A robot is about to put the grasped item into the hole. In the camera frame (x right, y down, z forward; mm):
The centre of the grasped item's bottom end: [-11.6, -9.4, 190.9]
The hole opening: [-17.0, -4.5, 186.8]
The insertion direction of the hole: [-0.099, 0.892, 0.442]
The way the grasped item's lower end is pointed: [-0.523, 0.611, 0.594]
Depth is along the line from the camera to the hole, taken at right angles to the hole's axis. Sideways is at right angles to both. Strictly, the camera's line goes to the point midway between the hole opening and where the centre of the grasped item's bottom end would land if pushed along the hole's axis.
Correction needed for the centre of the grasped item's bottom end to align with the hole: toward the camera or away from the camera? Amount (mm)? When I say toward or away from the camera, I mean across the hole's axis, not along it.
toward, 5.7 mm
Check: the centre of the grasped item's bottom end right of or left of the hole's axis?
right
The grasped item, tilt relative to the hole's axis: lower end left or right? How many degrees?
left, 25 degrees
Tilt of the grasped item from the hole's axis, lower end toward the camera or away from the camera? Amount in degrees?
away, 18 degrees
